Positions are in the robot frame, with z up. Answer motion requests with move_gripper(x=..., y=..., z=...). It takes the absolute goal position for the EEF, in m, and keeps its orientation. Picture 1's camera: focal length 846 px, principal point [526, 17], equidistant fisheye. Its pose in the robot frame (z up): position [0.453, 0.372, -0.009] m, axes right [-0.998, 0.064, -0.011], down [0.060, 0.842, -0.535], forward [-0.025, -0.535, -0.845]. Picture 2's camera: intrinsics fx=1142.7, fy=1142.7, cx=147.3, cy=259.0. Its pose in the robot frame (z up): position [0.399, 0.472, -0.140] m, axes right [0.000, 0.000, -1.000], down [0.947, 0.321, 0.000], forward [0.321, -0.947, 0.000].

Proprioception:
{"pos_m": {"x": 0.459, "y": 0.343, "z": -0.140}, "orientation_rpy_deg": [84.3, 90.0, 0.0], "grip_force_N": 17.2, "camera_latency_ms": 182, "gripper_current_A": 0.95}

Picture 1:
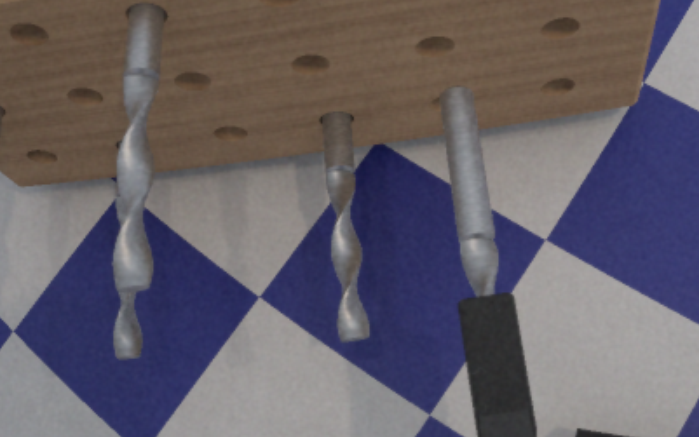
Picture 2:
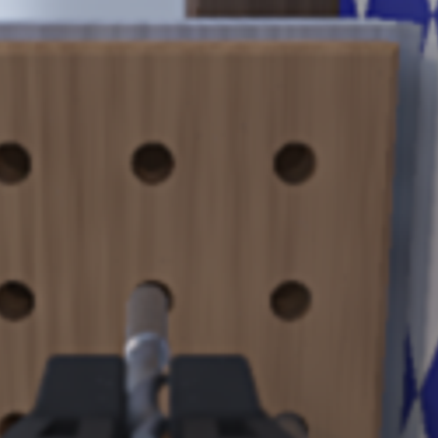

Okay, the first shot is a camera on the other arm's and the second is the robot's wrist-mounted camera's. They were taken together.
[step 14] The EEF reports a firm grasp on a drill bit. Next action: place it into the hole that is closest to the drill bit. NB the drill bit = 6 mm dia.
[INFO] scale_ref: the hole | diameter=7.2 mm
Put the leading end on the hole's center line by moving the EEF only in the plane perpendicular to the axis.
move_gripper(x=0.462, y=0.343, z=-0.141)
